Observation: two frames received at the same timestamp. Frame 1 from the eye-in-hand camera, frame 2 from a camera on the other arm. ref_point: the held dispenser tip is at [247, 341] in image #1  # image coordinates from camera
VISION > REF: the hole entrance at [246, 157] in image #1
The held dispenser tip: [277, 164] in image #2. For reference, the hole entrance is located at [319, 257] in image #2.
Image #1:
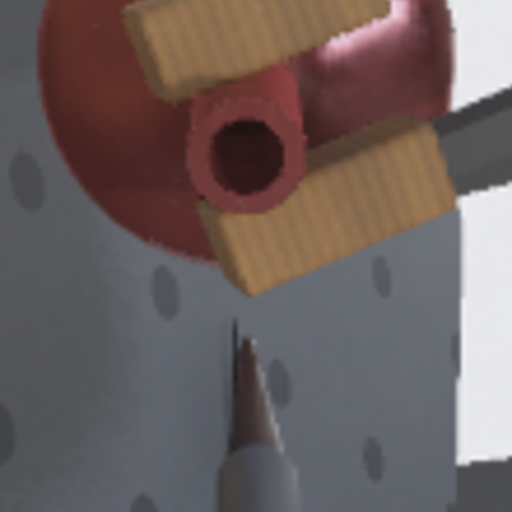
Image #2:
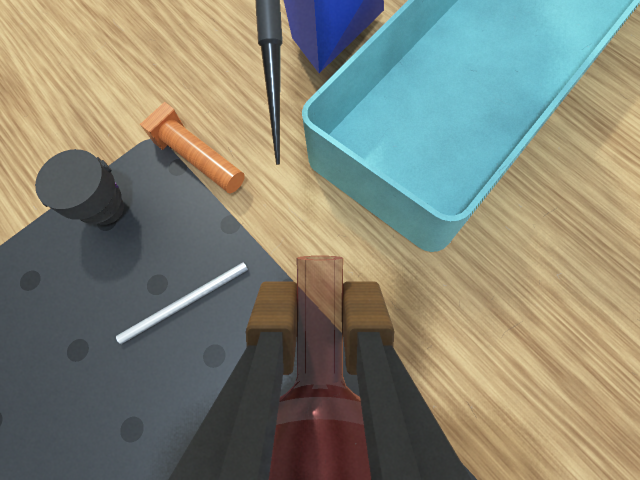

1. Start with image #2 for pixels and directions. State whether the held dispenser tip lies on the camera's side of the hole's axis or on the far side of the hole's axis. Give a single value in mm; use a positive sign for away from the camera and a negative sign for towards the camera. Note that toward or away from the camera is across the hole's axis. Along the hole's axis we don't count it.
5
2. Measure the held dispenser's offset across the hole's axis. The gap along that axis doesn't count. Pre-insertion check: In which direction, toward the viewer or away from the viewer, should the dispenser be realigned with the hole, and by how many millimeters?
Toward the viewer, 5 mm
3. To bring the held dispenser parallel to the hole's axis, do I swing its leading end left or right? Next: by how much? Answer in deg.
3.3° left
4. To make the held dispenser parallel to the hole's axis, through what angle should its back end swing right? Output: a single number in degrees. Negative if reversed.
3.3
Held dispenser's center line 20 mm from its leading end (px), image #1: [253, 427]
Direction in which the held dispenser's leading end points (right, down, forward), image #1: [-0.04, -0.38, 0.92]
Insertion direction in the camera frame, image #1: [-0.01, -0.34, 0.94]
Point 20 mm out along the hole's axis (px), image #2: [319, 179]
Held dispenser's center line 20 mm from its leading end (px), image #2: [273, 86]
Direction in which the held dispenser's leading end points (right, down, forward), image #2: [0.06, 1.00, 0.07]
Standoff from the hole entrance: 24 mm
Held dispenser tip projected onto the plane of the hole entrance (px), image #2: [278, 256]
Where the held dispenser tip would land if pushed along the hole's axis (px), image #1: [247, 270]
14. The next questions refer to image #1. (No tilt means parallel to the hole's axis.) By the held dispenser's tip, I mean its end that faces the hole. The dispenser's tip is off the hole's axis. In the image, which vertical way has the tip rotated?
Up
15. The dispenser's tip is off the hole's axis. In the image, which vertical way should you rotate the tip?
Down
